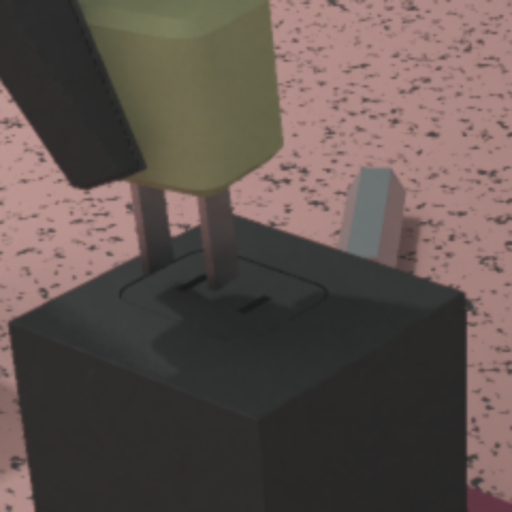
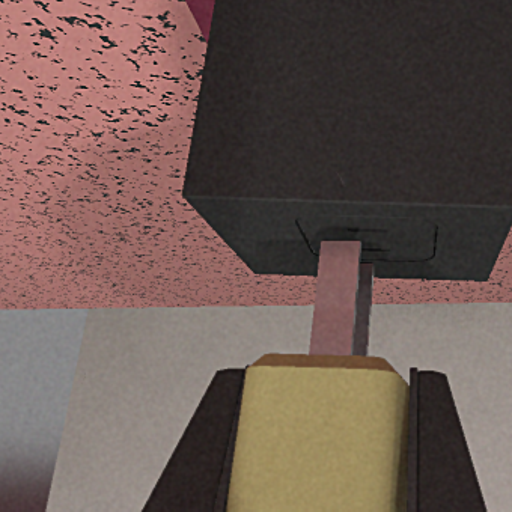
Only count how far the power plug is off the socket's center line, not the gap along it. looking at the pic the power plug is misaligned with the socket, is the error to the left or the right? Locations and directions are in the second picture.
to the left
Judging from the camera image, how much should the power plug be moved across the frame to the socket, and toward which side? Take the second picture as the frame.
3.4 mm toward the right
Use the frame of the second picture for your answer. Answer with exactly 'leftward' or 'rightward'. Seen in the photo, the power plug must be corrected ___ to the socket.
rightward
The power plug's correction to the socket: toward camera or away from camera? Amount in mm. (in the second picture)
Away from camera, 3.5 mm.
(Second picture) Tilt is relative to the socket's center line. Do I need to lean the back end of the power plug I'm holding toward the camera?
No.
